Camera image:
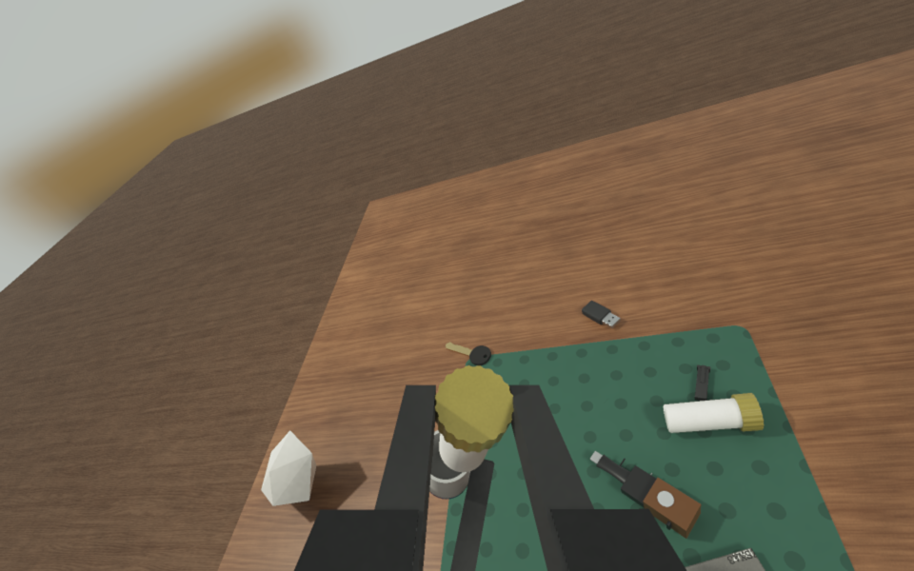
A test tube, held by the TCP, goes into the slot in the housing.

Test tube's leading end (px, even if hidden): [462, 447]
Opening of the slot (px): [445, 454]
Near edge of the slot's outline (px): [445, 479]
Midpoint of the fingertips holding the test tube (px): [472, 397]
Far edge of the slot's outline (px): [446, 431]
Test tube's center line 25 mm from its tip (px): [466, 431]
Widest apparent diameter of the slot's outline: 48 px
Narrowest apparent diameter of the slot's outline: 46 px
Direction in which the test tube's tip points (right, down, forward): [-0.05, 0.56, 0.83]
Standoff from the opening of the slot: 9 mm
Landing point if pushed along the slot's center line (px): [462, 454]
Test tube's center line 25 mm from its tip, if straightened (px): [463, 425]
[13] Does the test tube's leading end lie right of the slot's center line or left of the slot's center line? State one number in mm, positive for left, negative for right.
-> -7
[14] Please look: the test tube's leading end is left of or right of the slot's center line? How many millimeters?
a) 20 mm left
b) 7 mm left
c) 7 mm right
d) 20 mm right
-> c
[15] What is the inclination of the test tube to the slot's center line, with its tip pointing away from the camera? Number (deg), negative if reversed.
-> 5
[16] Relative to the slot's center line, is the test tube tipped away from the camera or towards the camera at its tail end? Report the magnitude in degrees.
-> 5° towards
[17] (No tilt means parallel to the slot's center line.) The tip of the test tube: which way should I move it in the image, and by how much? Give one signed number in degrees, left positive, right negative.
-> -3°
